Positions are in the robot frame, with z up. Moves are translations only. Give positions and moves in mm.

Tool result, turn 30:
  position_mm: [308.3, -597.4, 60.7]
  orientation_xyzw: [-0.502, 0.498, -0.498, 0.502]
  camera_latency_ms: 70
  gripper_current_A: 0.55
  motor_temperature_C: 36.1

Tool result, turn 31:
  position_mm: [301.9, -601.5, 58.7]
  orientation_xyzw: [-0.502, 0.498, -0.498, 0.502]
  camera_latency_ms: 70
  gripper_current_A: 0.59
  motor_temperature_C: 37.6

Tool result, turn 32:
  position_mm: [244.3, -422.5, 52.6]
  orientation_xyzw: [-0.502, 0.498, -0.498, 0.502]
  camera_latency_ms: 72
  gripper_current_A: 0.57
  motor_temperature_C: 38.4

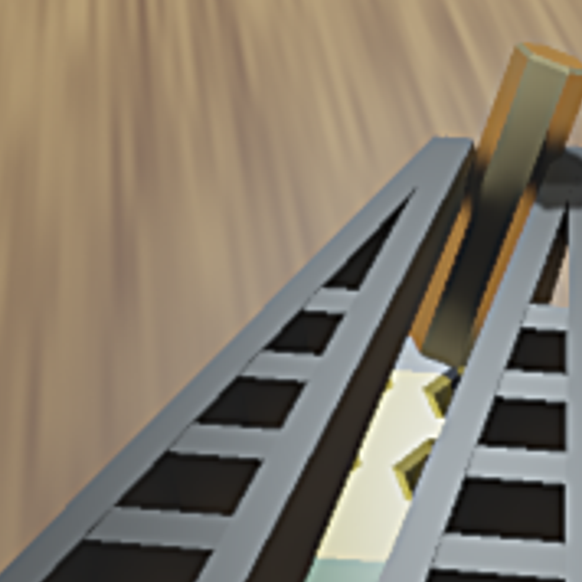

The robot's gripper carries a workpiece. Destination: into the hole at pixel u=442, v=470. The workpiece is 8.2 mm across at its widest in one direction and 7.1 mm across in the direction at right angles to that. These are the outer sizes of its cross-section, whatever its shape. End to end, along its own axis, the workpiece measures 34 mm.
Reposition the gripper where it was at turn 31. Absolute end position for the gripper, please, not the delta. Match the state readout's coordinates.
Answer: [301.9, -601.5, 58.7]
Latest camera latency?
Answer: 72 ms
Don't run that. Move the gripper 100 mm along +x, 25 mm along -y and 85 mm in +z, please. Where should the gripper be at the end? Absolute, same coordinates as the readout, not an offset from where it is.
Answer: [344.3, -447.5, 137.6]
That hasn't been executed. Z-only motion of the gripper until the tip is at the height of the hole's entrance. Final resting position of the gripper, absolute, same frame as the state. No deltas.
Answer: [244.3, -422.5, 43.0]
